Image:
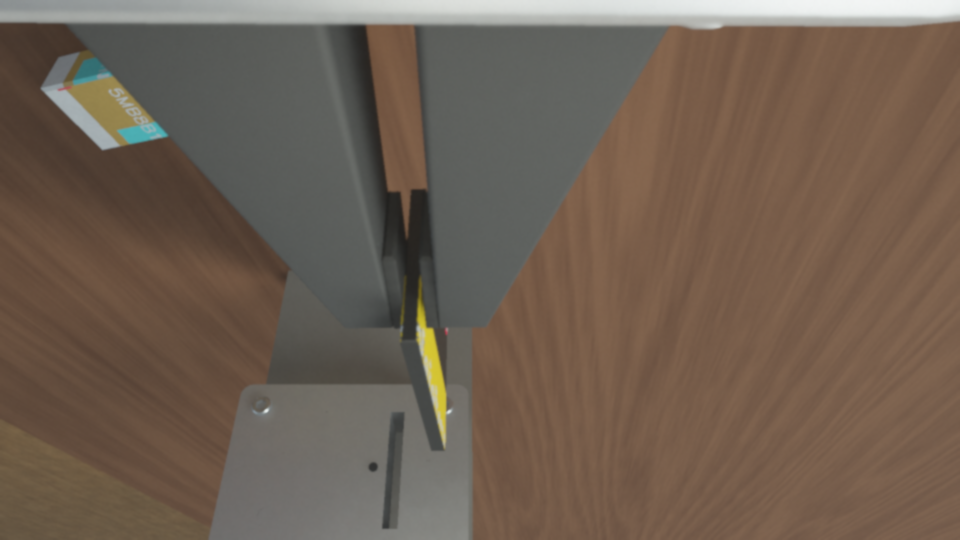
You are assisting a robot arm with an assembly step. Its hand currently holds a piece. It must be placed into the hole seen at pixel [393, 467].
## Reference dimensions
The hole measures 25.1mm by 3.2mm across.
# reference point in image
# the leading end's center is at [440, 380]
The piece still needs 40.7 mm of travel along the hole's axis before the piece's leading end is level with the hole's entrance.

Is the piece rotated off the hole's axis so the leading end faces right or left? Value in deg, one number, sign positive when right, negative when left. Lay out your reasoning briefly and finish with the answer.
Leading end at [440, 380]
30 mm back along its center line: [416, 267]
If it were straight, that would be at [431, 276]
The difference has a component of 13.4 px left
At about 8.03 px/mm, that's 13.4 / 8.03 = 1.7 mm
Its tail end leans asin(1.7 / 30) = 3° that way, so its leading end points right
Answer: 3
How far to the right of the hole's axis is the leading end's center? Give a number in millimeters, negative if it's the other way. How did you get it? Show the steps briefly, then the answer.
Leading end at [440, 380], hole at [393, 467]
Gap along the axis ≈ 40.7 mm
Pushed straight in, it lands at [446, 461]
Its miss has a component of 52.8 px right
Scale that way ≈ 4.71 px/mm
Offset = 52.8 / 4.71 = 11.2 mm
Answer: 11.2
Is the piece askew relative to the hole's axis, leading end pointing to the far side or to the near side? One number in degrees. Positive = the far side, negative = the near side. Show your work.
Leading end at [440, 380]
30 mm back along its center line: [416, 267]
If it were straight, that would be at [431, 276]
The difference has a component of 11.8 px to the far side
At about 6.59 px/mm, that's 11.8 / 6.59 = 1.8 mm
Its tail end leans asin(1.8 / 30) = 3° that way, so its leading end points to the near side
Answer: -3
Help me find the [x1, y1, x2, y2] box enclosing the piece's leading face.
[431, 318, 447, 451]
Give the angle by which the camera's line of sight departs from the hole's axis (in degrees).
19°
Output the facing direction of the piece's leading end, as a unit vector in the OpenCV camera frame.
[0.05, 0.61, 0.79]
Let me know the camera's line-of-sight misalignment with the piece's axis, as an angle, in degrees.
28°
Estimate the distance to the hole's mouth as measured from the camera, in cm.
14.3 cm
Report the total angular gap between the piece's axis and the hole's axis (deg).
5°
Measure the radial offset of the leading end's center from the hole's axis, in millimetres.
11.3 mm
